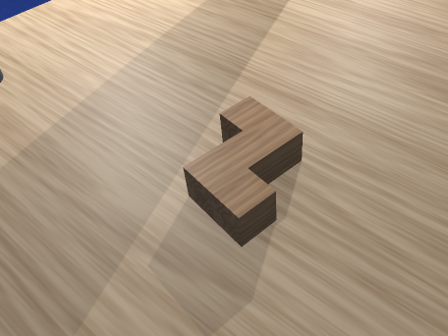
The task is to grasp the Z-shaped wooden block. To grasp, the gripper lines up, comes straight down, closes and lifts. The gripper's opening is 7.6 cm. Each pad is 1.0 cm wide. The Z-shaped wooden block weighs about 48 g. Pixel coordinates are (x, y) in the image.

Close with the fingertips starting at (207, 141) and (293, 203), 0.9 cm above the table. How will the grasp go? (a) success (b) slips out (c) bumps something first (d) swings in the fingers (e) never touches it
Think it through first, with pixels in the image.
Way in: clear.
The fingers overlap it by 1.7 cm from their tips.
Width at the pads: 2.6 cm
Once gripped, the pads press on it head-on.
Weight: about 48 g
Center of mass: (246, 163), 0.1 cm horizontally from the middle of where it's gripped
The pads can hold that.
Answer: a
